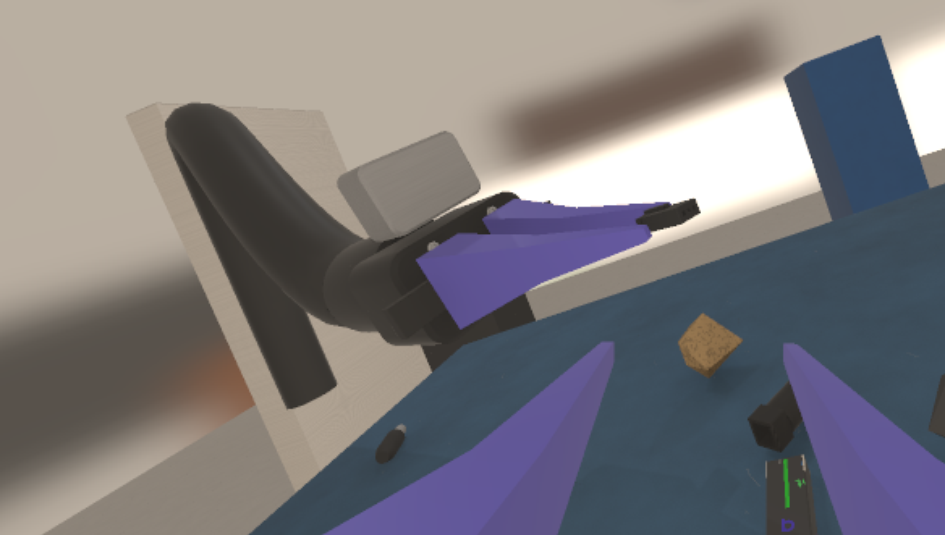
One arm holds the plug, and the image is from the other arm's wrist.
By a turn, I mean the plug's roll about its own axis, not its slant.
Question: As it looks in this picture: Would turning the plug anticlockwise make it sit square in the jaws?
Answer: yes

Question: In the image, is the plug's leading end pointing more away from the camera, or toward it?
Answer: toward

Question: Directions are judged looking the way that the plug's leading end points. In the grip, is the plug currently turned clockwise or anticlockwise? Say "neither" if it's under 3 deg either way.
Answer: anticlockwise

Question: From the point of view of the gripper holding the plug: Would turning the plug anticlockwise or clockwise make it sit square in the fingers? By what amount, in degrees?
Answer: 10.7 deg clockwise

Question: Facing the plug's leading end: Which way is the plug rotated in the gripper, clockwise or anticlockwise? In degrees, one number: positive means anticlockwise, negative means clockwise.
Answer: -10.7
